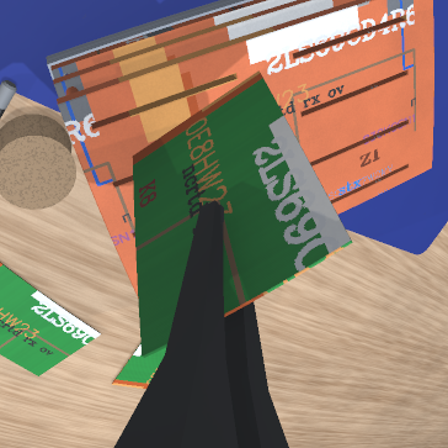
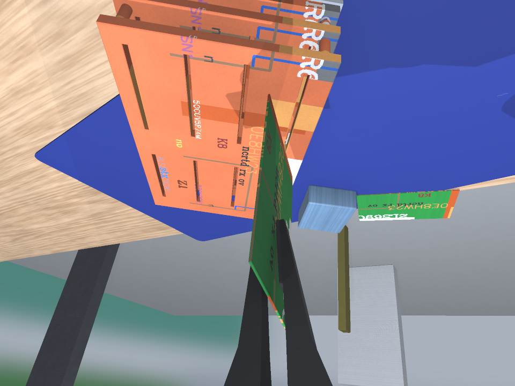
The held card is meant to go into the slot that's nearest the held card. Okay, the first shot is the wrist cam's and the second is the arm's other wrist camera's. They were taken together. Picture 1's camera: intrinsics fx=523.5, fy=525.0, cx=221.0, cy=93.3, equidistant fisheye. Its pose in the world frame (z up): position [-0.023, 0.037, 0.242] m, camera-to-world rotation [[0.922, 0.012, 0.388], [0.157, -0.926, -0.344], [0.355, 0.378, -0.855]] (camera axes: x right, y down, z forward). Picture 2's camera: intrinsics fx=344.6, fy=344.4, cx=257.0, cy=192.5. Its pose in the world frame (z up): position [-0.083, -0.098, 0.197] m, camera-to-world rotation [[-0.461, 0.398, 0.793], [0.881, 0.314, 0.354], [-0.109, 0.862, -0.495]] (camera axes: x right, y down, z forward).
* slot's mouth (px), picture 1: (166, 101)
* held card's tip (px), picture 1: (194, 115)
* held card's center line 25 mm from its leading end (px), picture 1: (204, 154)
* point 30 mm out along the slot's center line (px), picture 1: (191, 139)
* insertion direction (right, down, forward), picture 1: [-0.36, -0.38, 0.86]
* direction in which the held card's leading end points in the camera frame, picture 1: [-0.16, -0.44, 0.88]
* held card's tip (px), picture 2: (281, 140)
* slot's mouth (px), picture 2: (293, 118)
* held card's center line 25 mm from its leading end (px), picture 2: (279, 175)
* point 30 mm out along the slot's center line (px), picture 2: (290, 168)
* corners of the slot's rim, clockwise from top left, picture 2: (304, 75), (309, 75), (286, 151), (282, 150)
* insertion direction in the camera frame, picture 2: [0.11, -0.86, 0.50]
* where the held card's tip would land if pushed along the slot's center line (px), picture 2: (283, 126)
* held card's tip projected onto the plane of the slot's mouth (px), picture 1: (186, 104)
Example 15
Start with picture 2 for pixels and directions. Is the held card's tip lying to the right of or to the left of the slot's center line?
left
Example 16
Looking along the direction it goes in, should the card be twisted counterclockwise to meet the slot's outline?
No.
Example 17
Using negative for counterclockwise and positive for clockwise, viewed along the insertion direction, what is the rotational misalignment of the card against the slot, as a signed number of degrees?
-23°
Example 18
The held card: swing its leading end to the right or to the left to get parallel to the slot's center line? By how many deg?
right, 1°
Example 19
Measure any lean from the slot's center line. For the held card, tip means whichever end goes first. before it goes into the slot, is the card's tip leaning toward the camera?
no
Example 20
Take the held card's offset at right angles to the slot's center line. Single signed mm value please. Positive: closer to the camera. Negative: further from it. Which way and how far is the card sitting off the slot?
-6.4
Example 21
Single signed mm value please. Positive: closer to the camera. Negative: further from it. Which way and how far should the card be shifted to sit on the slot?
6.4
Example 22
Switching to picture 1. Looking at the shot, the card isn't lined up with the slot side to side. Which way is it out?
Right
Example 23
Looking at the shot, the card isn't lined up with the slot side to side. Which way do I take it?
Left
